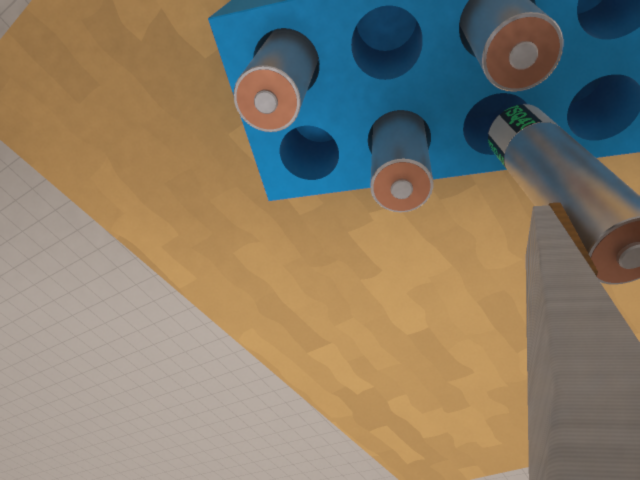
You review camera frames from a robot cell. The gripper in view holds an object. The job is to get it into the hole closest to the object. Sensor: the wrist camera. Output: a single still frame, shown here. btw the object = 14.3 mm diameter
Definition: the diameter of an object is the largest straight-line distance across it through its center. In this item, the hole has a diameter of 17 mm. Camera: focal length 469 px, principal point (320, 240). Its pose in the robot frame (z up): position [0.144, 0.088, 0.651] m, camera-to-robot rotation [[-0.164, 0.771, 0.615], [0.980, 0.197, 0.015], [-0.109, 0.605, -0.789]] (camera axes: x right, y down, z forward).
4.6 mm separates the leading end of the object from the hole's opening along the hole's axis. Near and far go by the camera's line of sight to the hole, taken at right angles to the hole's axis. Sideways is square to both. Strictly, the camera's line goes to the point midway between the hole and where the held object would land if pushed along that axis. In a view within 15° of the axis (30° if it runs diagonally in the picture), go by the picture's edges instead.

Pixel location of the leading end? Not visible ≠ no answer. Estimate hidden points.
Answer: (516, 131)
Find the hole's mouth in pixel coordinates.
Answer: (497, 125)
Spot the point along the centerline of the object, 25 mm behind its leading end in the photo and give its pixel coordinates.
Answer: (561, 179)
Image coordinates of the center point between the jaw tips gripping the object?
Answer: (598, 224)
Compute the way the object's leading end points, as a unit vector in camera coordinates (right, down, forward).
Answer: [-0.04, -0.58, 0.81]
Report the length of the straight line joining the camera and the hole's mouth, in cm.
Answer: 13.3 cm
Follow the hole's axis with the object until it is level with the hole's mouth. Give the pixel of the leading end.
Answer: (512, 124)
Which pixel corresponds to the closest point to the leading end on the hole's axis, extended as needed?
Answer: (500, 132)
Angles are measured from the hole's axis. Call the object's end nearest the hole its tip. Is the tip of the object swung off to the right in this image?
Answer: No.
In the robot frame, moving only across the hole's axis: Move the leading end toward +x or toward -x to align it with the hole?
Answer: +x
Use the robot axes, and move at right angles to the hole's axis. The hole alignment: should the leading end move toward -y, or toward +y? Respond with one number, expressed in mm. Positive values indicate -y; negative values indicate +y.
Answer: 4
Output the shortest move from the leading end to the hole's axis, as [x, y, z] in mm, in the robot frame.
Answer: [1.1, -3.6, 0.0]
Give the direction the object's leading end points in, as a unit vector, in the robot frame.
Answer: [0.05, -0.14, -0.99]
